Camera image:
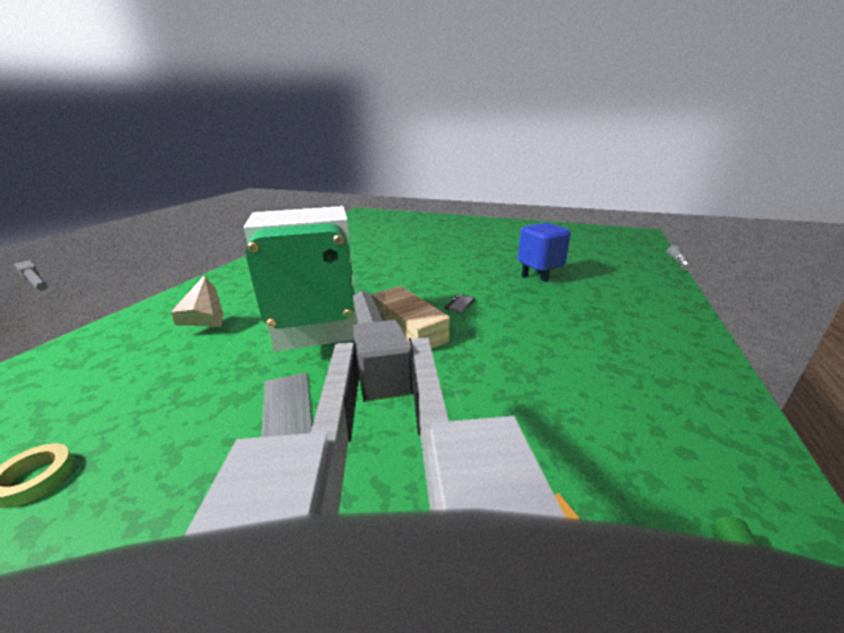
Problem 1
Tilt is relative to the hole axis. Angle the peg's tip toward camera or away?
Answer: toward
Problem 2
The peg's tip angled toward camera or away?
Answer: away
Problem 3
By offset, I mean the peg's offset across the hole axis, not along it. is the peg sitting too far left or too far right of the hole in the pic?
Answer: too far right
